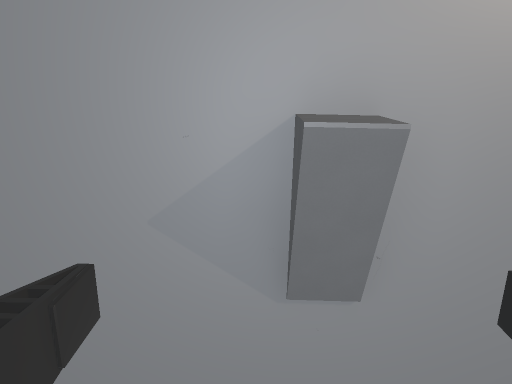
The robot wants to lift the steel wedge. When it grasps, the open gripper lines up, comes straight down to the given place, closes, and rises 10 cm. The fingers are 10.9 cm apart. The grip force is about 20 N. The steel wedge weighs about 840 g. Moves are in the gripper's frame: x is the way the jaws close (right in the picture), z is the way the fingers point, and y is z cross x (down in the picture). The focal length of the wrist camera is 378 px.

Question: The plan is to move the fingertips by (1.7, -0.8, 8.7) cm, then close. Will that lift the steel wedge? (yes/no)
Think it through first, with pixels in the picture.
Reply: Open fingertips: (206, 183) and (431, 185)
Their height above the table: 1.9 cm
Way in: clear.
The fingers overlap it by 1.6 cm from their tips.
Width at the pads: 4.2 cm
Once gripped, the pads press on it head-on.
Weight: about 840 g
Center of mass: (336, 193), 0.6 cm horizontally from the middle of where it's gripped
The pads can hold that.
Answer: yes
